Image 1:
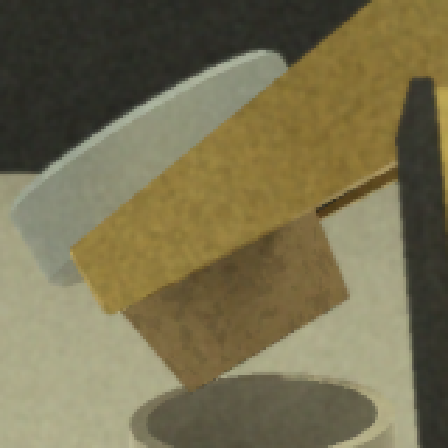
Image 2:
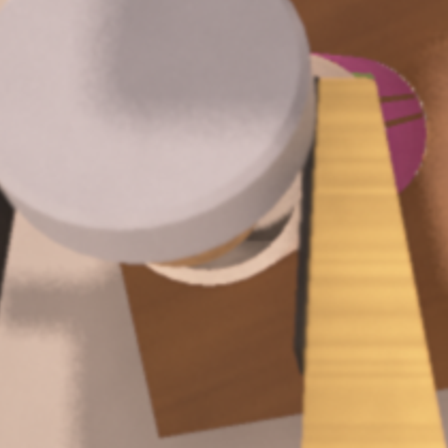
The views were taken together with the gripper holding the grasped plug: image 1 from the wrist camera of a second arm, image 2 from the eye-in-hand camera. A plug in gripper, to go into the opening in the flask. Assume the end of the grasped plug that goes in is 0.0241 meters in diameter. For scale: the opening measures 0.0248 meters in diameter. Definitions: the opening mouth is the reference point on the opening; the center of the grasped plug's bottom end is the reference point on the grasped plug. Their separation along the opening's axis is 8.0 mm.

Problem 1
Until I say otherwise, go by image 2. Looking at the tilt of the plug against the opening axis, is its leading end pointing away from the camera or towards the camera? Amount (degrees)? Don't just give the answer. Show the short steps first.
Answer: Leading end at [184, 189]
20 mm back along its center line: [150, 103]
If it were straight, that would be at [119, 209]
The difference has a component of 48.0 px towards the camera
At about 9.35 px/mm, that's 48.0 / 9.35 = 5.1 mm
Its back end leans asin(5.1 / 20) = 15° that way, so its leading end points away from the camera
Answer: 15 deg away

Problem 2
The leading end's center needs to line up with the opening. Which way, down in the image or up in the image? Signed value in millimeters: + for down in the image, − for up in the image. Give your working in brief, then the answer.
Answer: Leading end at [184, 189], opening at [204, 172]
Gap along the axis ≈ 8.0 mm
Pushed straight in, it lands at [205, 183]
Its miss has a component of 11.1 px down in the image
Scale that way ≈ 8.01 px/mm
Offset = 11.1 / 8.01 = 1.4 mm
Answer: -1.4

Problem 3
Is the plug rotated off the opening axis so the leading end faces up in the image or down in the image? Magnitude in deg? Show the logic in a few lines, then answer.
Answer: Leading end at [184, 189]
20 mm back along its center line: [150, 103]
If it were straight, that would be at [119, 209]
The difference has a component of 94.0 px up in the image
At about 9.83 px/mm, that's 94.0 / 9.83 = 9.6 mm
Its back end leans asin(9.6 / 20) = 29° that way, so its leading end points down in the image
Answer: 29 deg down
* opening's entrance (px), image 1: [261, 416]
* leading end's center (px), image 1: [270, 345]
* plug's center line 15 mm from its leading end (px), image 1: [197, 224]
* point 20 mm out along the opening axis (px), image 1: [250, 235]
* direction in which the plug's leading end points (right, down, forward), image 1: [0.51, 0.85, -0.09]
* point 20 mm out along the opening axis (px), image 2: [146, 187]
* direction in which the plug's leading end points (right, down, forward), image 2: [0.00, 0.46, 0.89]
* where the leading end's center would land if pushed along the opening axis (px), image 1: [274, 416]

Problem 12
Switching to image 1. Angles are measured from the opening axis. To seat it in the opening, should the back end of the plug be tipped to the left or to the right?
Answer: right

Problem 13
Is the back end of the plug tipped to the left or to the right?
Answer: left
